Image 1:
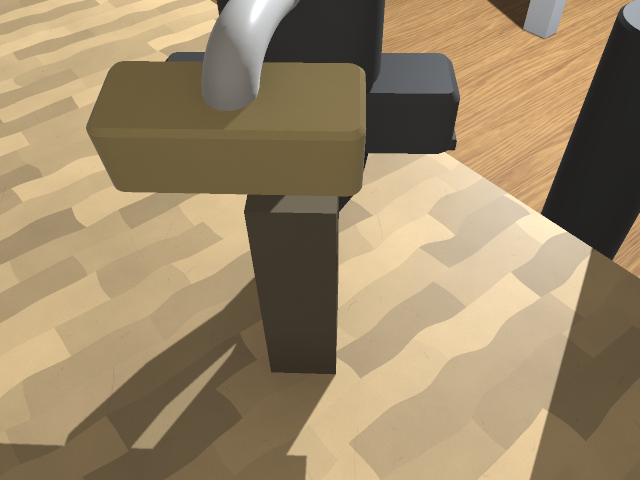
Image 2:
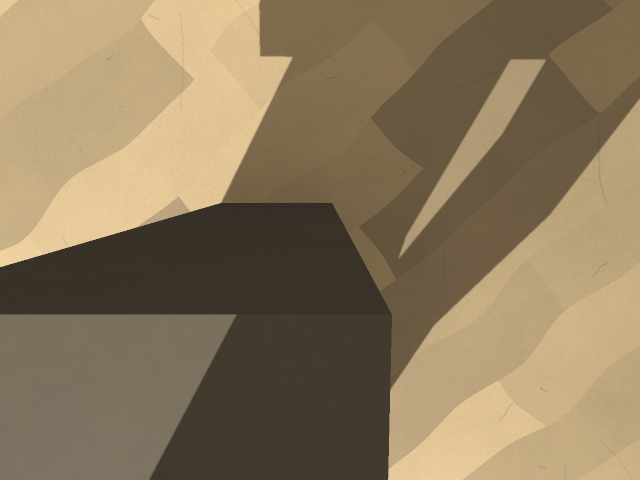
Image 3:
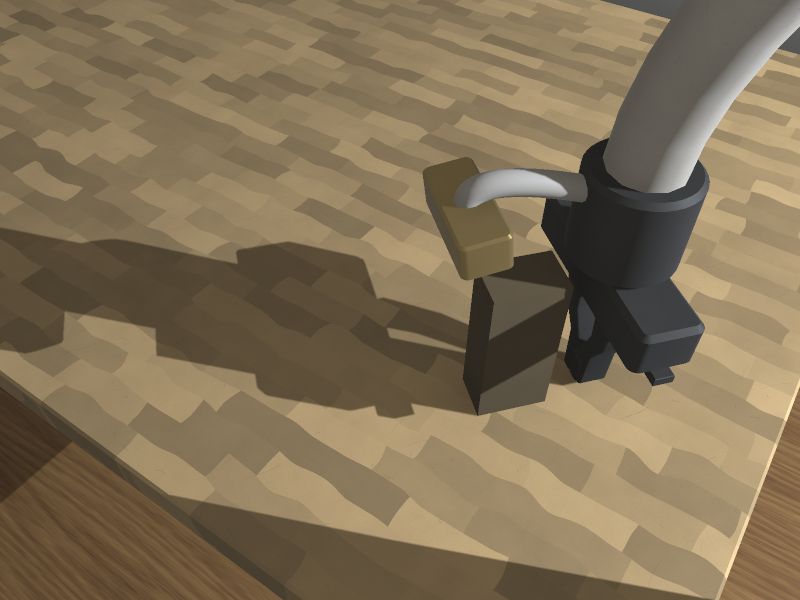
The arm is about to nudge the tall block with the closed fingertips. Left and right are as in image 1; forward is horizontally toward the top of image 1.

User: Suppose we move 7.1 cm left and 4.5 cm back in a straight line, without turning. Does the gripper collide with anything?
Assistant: Yes.
